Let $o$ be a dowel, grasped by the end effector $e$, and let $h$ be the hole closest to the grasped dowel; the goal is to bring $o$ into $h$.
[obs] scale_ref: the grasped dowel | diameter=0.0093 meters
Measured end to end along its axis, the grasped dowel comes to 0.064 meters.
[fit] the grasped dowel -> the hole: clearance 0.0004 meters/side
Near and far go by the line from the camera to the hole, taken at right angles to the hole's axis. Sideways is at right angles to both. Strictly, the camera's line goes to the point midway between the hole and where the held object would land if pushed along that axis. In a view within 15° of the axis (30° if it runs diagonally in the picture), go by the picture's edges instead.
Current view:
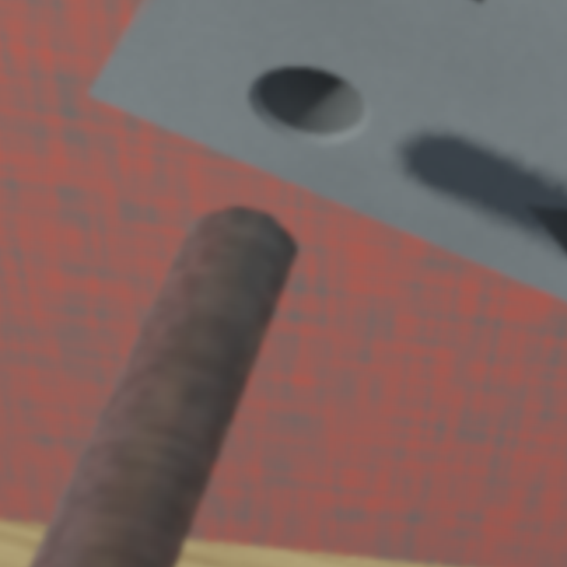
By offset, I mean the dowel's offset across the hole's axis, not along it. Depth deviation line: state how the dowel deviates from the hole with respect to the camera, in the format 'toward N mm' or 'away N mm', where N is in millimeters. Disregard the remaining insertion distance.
toward 1.1 mm

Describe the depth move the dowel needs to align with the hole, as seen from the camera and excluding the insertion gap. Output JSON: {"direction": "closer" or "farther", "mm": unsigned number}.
{"direction": "farther", "mm": 1.1}

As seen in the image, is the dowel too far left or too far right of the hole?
Too far left

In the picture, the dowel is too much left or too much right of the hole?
Too much left
